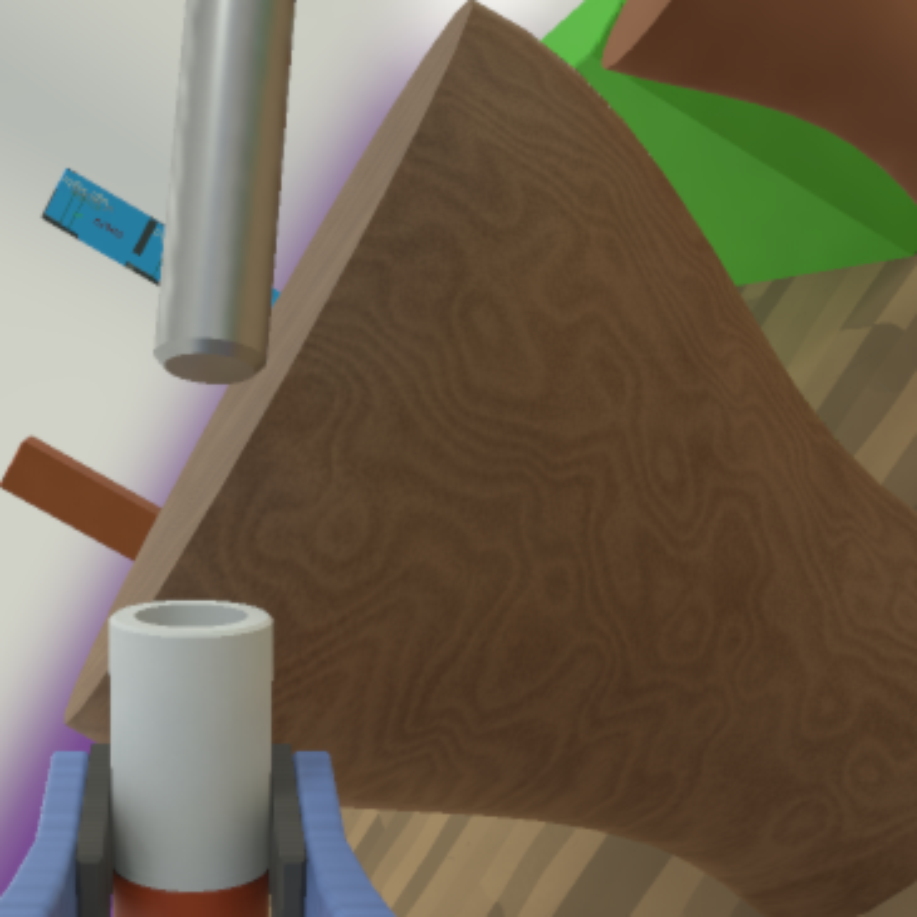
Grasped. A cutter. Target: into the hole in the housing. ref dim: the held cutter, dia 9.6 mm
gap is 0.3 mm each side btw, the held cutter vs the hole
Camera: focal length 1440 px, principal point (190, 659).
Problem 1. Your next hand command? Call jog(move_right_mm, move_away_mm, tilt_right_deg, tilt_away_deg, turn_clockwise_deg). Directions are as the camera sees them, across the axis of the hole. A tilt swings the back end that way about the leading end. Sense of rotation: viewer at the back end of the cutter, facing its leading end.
jog(-1.6, 3.8, -5, -21, 0)
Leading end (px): (209, 369)
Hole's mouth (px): (190, 615)
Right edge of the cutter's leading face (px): (254, 373)
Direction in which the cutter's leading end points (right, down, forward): [-0.08, 0.99, -0.13]
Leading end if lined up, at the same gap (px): (190, 367)
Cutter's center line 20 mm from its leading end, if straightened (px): (209, 118)
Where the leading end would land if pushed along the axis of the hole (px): (208, 624)
